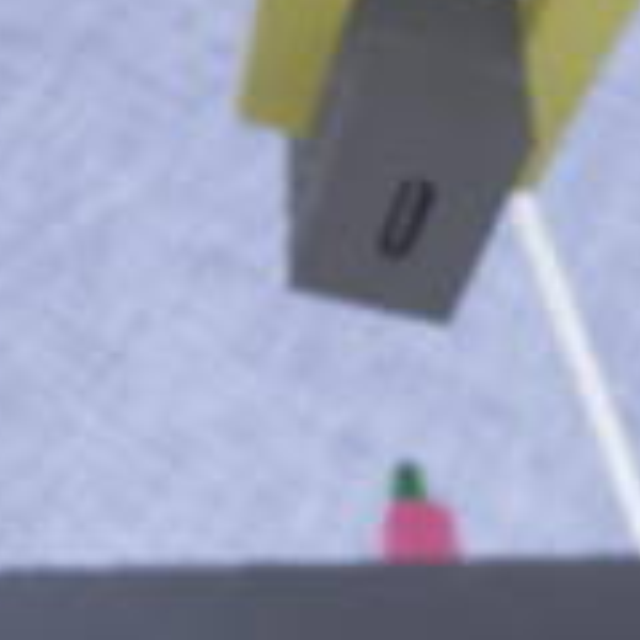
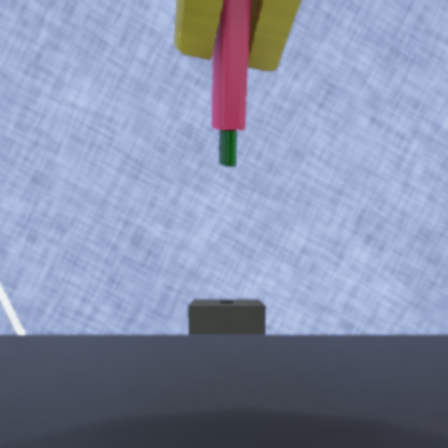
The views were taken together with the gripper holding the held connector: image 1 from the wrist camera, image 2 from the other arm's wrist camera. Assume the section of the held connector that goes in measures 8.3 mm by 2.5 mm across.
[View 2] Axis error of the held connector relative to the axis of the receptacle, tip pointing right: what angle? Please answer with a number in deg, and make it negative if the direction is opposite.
-1
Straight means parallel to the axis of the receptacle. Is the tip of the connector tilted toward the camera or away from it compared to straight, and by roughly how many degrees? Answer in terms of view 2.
Away from the camera, 16°
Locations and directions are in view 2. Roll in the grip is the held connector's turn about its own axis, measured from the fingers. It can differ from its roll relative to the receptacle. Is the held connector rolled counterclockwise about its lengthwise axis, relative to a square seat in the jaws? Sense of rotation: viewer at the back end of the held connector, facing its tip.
no
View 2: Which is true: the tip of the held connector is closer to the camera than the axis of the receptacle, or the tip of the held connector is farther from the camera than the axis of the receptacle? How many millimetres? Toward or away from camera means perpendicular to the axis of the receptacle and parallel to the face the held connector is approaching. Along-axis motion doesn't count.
farther, 3.7 mm
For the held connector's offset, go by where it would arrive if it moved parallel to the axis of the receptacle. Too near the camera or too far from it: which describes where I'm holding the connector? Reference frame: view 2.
Too far from it.
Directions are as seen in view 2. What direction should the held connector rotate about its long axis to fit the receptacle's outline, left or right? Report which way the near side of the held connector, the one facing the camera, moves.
left
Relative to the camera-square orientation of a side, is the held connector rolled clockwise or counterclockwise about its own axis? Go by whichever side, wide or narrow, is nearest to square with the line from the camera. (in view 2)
counterclockwise
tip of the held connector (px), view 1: [404, 503]
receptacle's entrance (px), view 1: [406, 220]
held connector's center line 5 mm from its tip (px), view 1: [411, 540]
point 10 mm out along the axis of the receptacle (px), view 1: [410, 299]
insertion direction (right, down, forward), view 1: [-0.04, -0.83, 0.55]
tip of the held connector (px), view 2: [227, 165]
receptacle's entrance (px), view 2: [226, 301]
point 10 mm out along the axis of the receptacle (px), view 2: [226, 256]
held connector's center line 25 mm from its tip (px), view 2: [230, 24]
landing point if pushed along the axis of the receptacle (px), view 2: [226, 300]
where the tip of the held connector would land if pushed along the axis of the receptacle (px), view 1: [392, 252]
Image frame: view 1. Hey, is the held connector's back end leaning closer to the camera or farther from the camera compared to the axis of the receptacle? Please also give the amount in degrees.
closer, 15 degrees
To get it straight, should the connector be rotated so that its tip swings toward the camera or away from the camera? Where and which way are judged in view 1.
Toward the camera
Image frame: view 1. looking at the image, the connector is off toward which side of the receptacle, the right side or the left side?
the left side
